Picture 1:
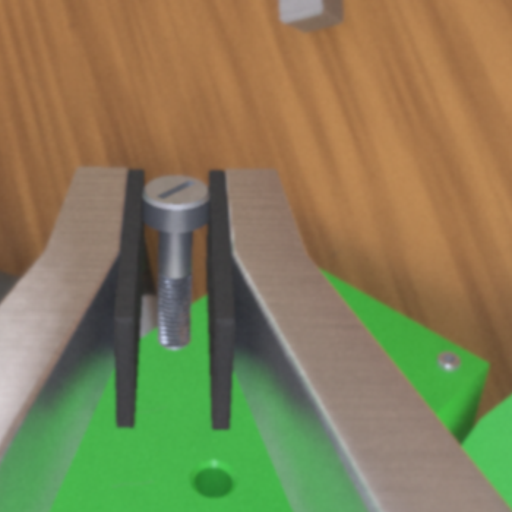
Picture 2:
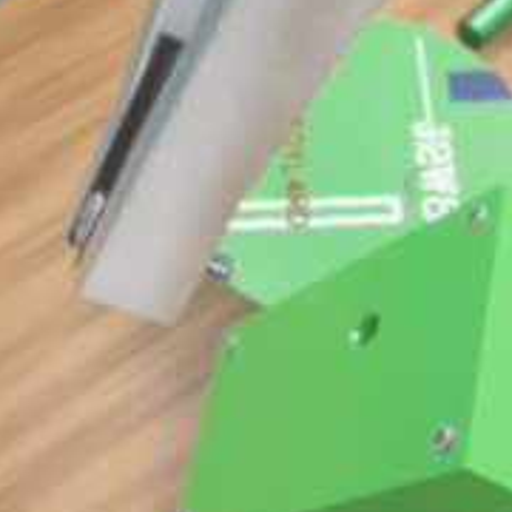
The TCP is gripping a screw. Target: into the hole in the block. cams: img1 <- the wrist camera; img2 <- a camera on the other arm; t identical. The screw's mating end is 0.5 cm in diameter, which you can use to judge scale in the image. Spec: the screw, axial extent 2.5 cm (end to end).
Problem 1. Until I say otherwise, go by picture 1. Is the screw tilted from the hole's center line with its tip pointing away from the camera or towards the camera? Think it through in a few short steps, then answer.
If it were straight, the screw would be seen about 47° from end-on
It's seen about 54° from end-on
Its tail end leans 54 - 47 = 7° away from the camera, so its tip points towards the camera
=> towards
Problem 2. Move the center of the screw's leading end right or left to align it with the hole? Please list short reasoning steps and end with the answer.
Tip at [174, 340], hole at [213, 479]
Gap along the axis ≈ 31.2 mm
Pushed straight in, it lands at [172, 478]
Its miss has a component of 41.3 px left
Scale that way ≈ 6.01 px/mm
Offset = 41.3 / 6.01 = 6.9 mm
=> right
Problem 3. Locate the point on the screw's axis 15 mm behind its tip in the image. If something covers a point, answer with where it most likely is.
[175, 254]
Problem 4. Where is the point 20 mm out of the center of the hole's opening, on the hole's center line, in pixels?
[217, 393]
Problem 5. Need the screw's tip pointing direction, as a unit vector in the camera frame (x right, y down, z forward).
[0.01, 0.87, 0.50]
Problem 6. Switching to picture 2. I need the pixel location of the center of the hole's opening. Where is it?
[365, 330]
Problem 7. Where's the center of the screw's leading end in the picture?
[229, 271]
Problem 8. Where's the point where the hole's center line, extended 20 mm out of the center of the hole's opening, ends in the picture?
[274, 283]
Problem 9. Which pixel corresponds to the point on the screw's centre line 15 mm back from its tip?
[146, 241]
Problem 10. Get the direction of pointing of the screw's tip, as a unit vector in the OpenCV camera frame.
[0.86, 0.32, 0.39]
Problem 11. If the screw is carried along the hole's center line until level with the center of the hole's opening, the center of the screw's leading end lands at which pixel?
[377, 346]
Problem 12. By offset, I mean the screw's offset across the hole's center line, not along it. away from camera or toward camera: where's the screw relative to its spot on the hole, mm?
toward camera, 6.7 mm
